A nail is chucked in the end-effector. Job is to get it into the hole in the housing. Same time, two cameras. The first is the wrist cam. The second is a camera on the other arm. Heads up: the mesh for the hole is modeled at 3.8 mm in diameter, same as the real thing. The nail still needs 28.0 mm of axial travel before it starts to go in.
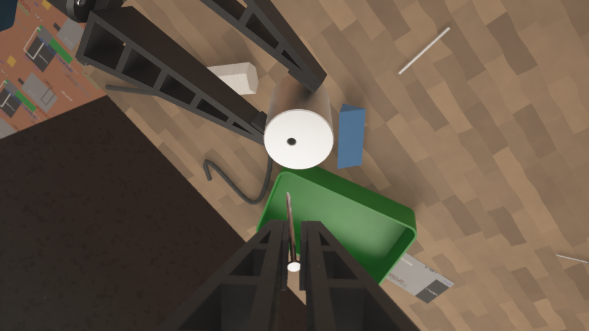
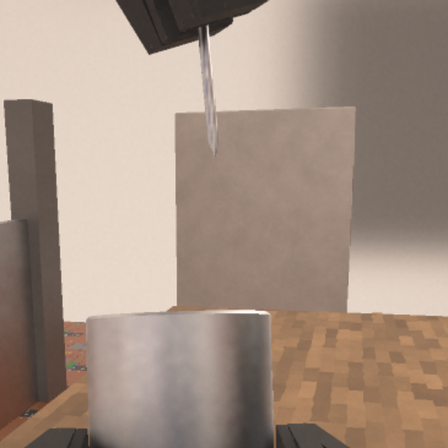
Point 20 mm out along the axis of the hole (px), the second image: (186, 198)
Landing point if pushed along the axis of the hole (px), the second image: (219, 313)
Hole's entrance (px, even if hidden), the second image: (189, 314)
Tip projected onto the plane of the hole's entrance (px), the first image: (290, 152)
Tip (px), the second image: (214, 156)
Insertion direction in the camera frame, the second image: [0.03, 1.00, -0.02]
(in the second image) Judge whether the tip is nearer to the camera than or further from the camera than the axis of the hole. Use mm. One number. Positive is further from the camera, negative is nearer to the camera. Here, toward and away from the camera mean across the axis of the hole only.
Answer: 3.1
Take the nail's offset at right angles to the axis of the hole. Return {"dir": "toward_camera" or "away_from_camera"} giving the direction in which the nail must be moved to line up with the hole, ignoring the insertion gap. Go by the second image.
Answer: {"dir": "toward_camera"}
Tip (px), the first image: (287, 191)
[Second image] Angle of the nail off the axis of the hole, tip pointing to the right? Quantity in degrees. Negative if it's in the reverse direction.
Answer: 3.5
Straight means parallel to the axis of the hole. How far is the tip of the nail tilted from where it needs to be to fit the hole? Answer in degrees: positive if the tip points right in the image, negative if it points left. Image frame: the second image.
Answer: +3.5°
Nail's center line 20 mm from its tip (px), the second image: (204, 48)
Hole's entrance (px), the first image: (291, 141)
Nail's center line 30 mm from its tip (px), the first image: (292, 250)
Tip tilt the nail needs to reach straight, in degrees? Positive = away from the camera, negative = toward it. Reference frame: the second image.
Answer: +4.5°
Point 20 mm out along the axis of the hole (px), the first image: (290, 168)
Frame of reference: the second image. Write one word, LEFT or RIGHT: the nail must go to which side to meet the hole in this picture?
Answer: LEFT
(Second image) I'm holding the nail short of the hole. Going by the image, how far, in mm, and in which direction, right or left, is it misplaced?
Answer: 5.2 mm, right
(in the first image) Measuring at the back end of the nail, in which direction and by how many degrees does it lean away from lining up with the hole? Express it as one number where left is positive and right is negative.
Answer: -5.6°
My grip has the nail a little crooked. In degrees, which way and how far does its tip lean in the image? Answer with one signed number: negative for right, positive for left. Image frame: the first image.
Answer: 5.6°
